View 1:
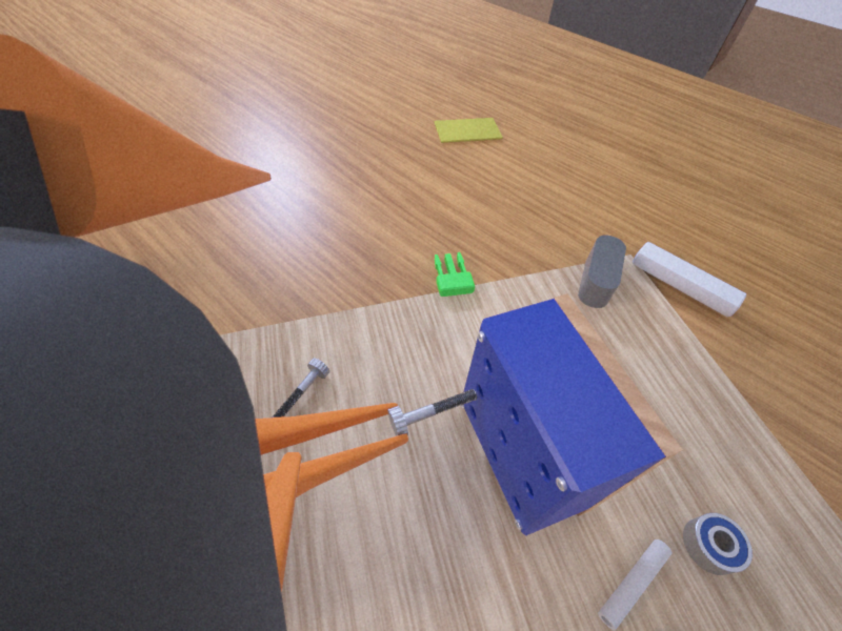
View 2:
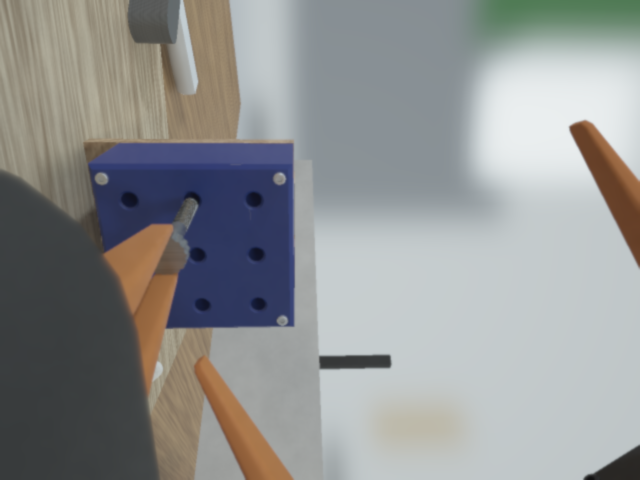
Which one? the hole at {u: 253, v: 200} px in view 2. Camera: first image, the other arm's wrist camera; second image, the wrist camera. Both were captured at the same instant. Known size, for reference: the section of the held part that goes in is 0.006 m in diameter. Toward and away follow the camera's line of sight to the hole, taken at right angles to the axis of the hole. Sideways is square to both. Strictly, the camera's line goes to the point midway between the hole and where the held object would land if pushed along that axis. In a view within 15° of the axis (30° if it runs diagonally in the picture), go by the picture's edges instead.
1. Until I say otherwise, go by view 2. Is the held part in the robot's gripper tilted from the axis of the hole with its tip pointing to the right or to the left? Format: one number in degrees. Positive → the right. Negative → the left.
-1.3

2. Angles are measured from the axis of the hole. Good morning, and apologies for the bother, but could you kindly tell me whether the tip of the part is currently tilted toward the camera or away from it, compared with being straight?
Toward

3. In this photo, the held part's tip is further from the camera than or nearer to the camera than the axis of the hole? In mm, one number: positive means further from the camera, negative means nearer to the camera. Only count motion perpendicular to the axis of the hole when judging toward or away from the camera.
11.3
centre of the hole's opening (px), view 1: (487, 365)
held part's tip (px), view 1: (474, 394)
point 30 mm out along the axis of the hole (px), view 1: (426, 385)
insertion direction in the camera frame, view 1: [0.94, -0.26, 0.24]
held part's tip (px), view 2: (190, 205)
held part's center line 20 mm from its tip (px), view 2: (179, 225)
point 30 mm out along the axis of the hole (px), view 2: (246, 228)
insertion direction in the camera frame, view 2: [-0.05, -0.40, 0.92]
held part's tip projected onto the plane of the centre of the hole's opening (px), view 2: (192, 202)
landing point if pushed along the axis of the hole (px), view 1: (480, 392)
